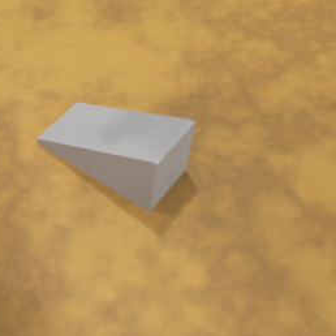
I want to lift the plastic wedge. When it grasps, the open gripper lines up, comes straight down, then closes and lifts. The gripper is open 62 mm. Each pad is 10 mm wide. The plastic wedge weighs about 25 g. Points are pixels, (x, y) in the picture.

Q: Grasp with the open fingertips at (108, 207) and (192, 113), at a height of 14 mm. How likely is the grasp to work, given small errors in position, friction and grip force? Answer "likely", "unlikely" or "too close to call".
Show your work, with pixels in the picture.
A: Way in: clear.
The fingers overlap it by 15 mm from their tips.
Width at the pads: 27 mm
Once gripped, the pads press on it head-on.
Weight: about 25 g
Center of mass: (127, 149), 12 mm horizontally from the middle of where it's gripped
The pads can hold that.
Answer: likely
